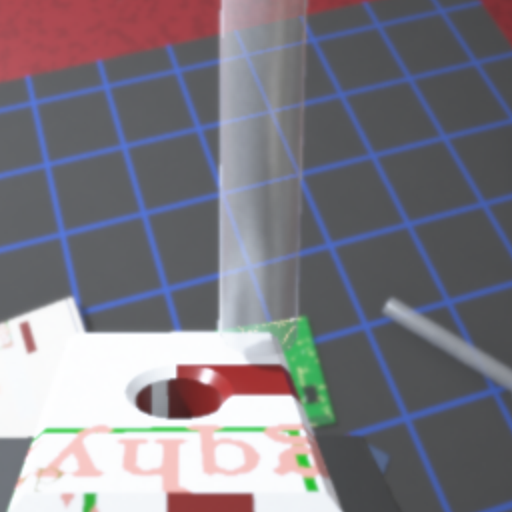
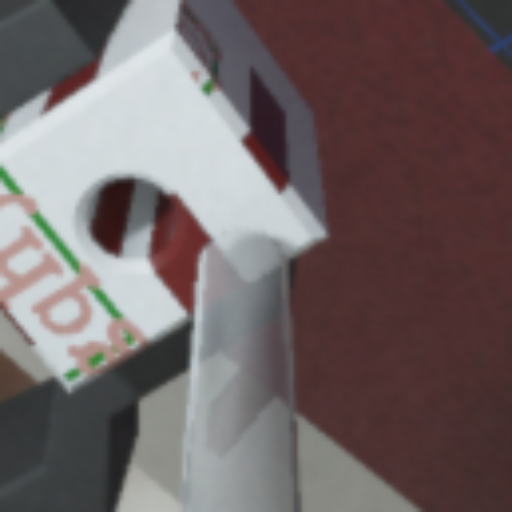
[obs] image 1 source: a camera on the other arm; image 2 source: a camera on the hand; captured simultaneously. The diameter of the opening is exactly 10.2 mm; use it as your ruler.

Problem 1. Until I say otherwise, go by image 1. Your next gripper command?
Shift the gripped test tube 9.4 mm left and 8.9 mm closer to the camera. Then slide it straight in.

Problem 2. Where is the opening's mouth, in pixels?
[178, 390]

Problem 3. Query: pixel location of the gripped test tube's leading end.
[257, 340]

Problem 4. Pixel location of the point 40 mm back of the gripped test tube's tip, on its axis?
[263, 15]

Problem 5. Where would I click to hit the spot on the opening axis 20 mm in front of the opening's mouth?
[177, 221]

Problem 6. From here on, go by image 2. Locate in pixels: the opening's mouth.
[130, 224]

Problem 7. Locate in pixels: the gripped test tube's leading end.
[243, 264]

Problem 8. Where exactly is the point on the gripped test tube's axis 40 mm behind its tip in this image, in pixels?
[240, 502]

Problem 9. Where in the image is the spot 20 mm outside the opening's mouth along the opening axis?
[112, 317]

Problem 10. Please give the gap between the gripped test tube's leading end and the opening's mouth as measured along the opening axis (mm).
2.3 mm

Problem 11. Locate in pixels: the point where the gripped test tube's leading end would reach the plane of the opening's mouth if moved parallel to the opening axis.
[243, 254]

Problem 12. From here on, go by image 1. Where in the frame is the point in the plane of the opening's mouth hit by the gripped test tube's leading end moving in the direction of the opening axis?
[257, 357]
